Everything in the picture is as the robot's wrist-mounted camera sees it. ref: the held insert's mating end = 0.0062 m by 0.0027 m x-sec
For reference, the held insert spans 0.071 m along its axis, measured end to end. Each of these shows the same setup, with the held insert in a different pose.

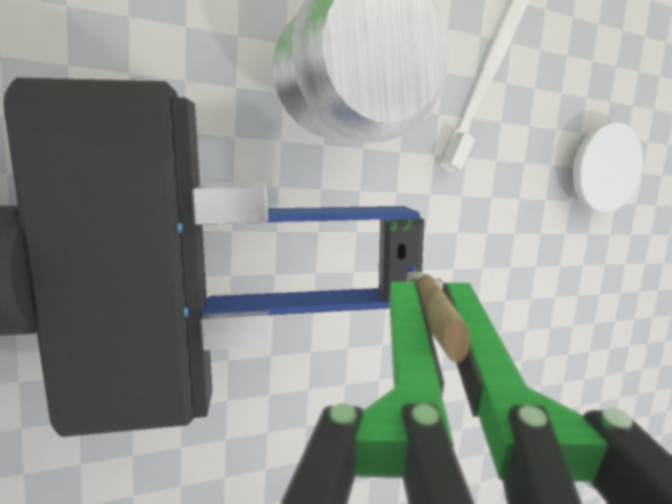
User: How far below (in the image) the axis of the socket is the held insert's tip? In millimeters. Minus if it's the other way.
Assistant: 4.4

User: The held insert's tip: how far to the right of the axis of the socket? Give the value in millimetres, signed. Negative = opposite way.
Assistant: 0.3

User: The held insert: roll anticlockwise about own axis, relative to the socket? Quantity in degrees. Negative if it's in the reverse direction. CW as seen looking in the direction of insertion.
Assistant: 0.0

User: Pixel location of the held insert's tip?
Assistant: [410, 273]

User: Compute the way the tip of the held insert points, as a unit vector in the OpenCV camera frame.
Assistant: [0.03, -0.13, 0.99]

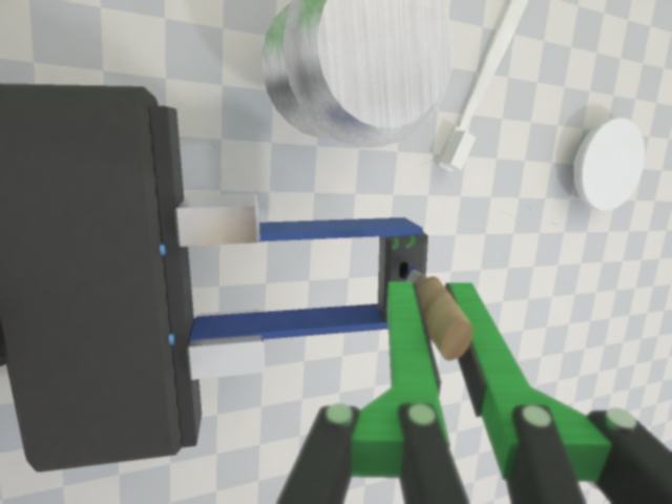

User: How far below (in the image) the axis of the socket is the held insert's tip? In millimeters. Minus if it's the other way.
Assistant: 0.0

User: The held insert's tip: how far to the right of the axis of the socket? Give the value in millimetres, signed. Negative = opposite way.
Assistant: 1.8

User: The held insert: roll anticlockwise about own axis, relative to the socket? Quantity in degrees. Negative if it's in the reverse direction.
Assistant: -27.0

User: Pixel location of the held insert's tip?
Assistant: [410, 273]

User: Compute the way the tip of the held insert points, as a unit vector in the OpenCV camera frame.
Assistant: [0.03, -0.13, 0.99]

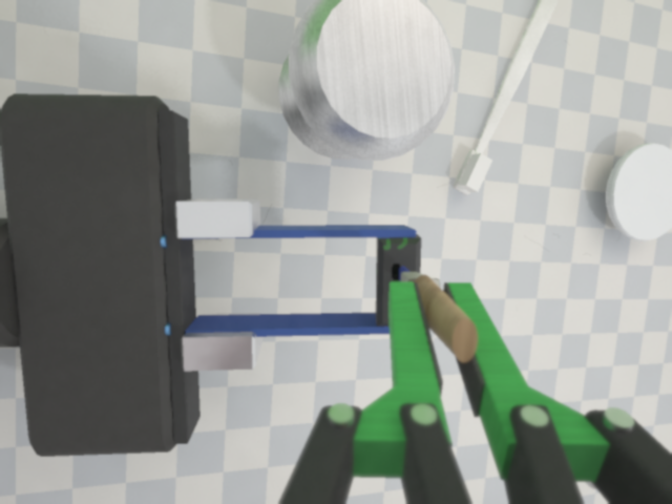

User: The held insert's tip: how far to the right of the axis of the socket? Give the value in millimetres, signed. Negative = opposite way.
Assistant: 2.2

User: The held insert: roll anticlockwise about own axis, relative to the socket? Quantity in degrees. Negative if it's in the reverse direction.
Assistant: 0.0

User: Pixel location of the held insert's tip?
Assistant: [402, 274]

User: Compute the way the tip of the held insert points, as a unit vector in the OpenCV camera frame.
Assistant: [-0.04, -0.13, 0.99]

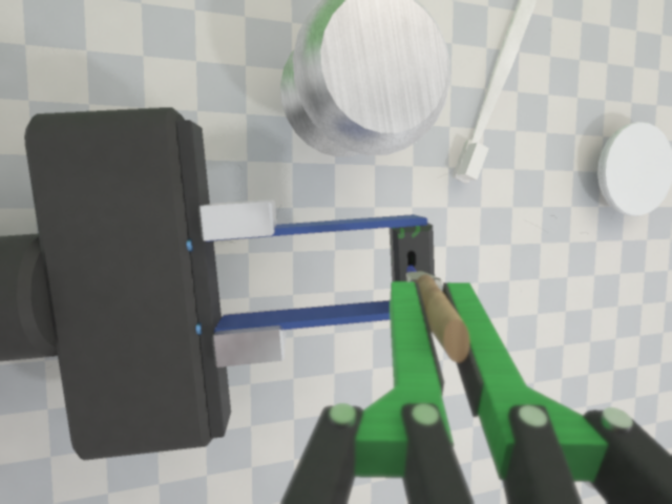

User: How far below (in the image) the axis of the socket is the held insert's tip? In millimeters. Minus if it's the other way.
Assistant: 3.3

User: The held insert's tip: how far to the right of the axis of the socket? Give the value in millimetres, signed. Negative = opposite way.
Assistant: -2.2

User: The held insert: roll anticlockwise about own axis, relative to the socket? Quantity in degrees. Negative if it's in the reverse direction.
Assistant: 1.0

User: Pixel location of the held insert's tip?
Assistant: [410, 273]

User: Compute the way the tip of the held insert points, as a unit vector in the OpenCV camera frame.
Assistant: [0.03, -0.13, 0.99]

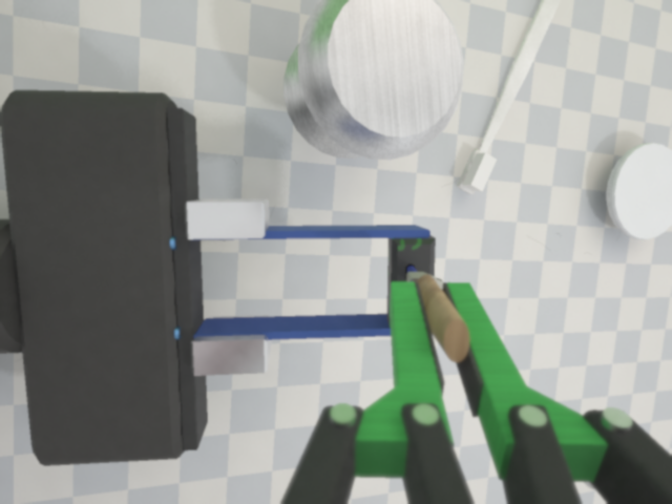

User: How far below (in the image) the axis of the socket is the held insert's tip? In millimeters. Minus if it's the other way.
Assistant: 0.0

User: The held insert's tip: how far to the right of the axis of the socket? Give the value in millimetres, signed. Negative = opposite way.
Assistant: 0.0

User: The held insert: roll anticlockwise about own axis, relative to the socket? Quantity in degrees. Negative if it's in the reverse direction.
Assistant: 0.0

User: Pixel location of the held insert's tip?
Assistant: [410, 273]

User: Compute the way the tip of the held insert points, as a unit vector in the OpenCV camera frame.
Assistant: [0.03, -0.13, 0.99]

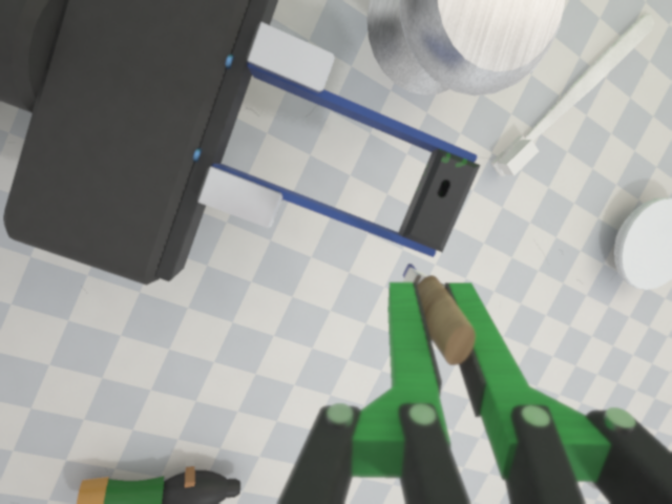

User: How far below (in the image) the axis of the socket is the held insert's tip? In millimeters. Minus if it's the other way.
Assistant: 30.8

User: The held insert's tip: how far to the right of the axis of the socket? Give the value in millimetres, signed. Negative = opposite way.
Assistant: -12.9

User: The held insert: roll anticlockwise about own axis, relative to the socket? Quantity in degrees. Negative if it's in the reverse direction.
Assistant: -1.6

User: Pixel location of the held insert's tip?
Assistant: [408, 270]

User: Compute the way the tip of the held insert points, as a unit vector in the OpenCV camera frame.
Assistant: [0.00, -0.16, 0.99]

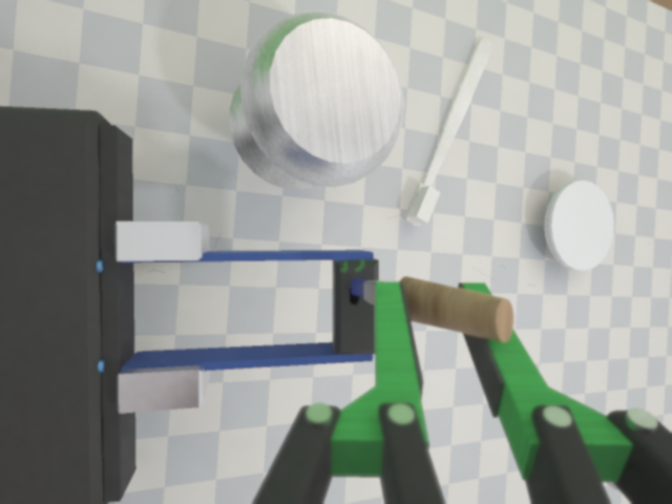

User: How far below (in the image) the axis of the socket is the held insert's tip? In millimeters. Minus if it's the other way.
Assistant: -3.6

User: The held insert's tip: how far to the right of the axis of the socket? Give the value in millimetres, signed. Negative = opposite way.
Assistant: -0.1

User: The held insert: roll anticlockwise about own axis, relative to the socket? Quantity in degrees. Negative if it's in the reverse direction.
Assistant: 0.0

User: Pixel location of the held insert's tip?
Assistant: [354, 286]

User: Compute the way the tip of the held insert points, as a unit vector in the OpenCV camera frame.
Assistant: [-0.44, -0.01, 0.90]

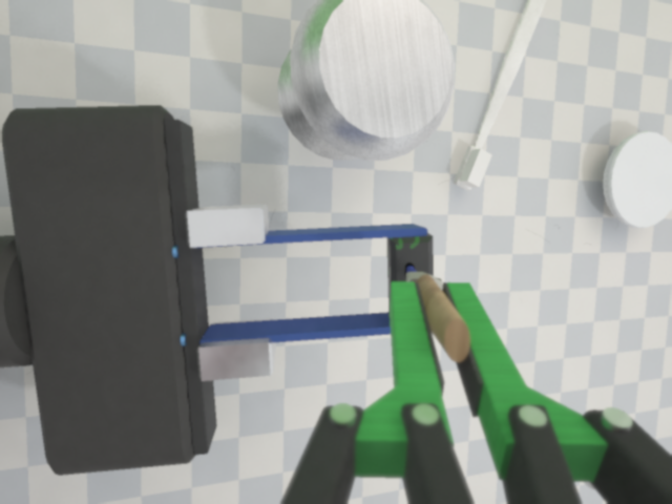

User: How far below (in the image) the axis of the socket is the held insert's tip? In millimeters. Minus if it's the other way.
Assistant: 0.2

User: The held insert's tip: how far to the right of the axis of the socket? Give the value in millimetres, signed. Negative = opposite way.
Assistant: -0.3

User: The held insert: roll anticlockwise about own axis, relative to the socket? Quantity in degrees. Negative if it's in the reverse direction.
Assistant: 0.0

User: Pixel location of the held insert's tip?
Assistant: [410, 273]

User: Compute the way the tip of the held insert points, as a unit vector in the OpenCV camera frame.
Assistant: [0.02, -0.13, 0.99]
